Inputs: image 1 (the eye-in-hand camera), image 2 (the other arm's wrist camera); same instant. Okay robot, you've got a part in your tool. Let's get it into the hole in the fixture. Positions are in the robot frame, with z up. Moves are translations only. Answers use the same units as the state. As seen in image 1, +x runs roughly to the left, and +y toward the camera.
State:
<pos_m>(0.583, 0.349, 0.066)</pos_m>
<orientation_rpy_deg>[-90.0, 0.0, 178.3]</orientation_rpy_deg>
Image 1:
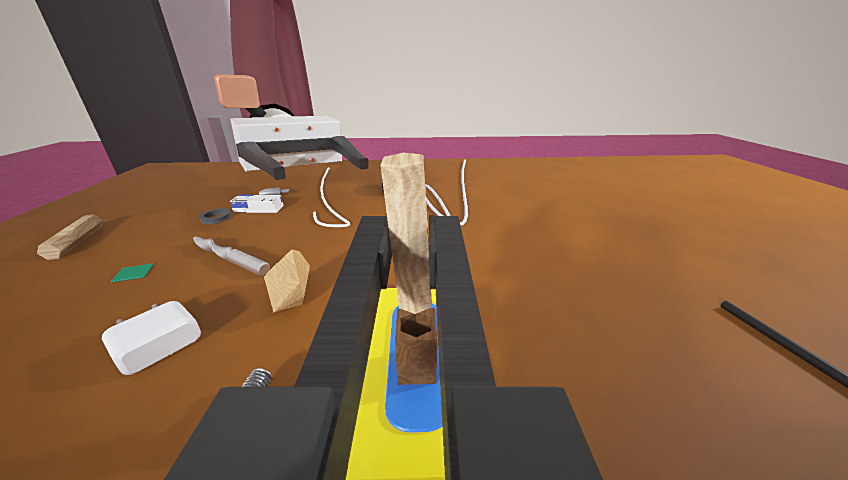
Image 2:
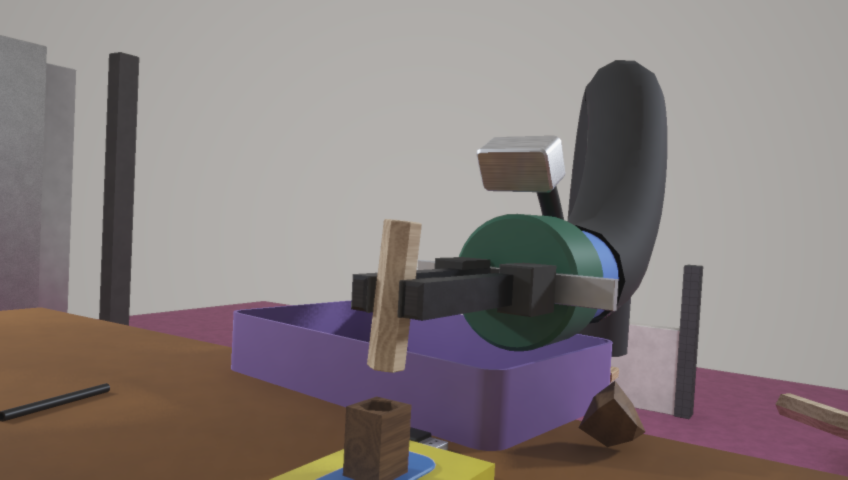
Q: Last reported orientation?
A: [-90.0, 0.0, 178.3]
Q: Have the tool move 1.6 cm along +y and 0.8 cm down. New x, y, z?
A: (0.583, 0.365, 0.058)
